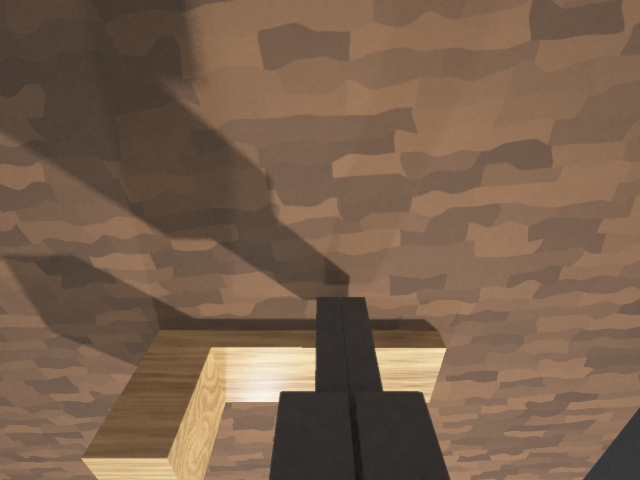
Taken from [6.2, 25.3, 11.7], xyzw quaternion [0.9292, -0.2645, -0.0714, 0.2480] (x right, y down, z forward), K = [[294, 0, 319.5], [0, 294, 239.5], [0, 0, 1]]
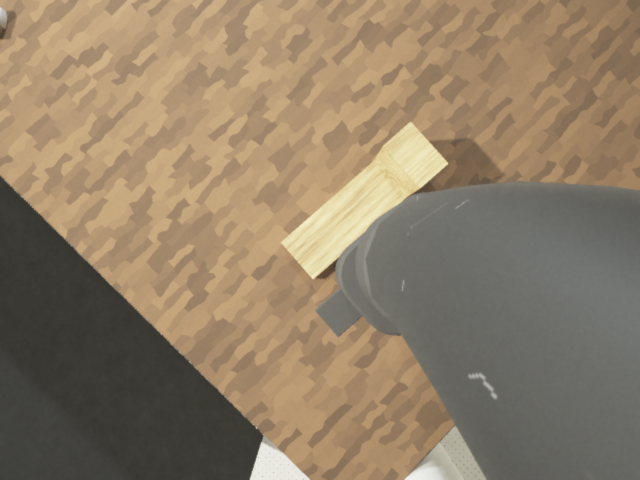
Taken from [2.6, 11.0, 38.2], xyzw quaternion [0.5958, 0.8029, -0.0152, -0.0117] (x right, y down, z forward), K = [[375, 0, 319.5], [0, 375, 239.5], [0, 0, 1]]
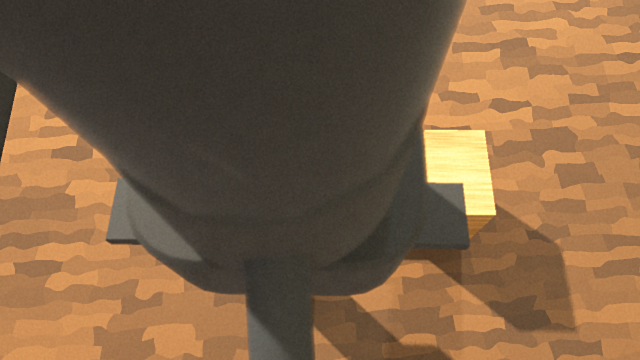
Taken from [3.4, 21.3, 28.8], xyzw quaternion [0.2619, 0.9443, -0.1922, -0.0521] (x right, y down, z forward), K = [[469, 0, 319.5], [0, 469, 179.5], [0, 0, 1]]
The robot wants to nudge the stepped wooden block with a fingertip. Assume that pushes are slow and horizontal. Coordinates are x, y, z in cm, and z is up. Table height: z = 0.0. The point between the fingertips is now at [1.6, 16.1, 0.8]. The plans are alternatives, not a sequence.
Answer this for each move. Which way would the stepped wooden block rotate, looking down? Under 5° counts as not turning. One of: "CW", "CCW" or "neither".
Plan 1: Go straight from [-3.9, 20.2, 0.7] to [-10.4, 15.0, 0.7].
CCW
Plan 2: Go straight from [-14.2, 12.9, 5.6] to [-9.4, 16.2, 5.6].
CW
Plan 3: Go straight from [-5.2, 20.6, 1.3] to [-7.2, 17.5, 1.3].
CCW
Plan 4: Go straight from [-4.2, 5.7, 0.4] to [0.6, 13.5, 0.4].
CCW
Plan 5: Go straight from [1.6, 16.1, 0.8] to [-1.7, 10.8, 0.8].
CW
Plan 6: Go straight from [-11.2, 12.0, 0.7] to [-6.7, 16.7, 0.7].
CW
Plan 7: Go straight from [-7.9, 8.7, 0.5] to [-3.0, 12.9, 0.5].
CCW
